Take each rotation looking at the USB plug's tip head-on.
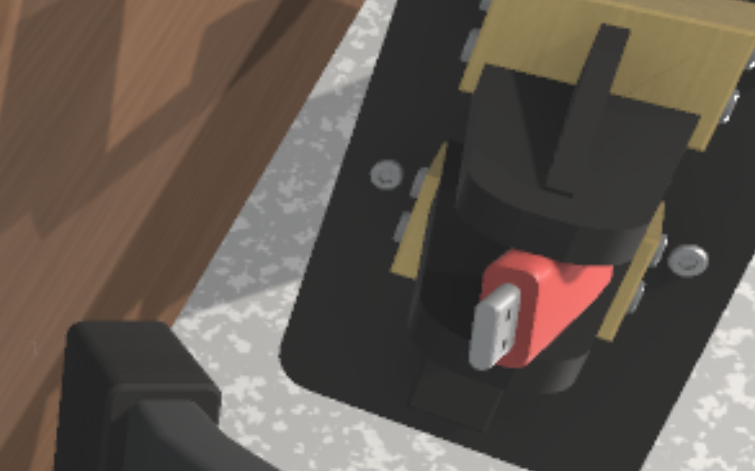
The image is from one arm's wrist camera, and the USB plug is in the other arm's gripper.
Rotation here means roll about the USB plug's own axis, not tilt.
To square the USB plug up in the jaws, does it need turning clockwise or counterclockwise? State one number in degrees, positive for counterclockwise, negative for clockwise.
-12.4
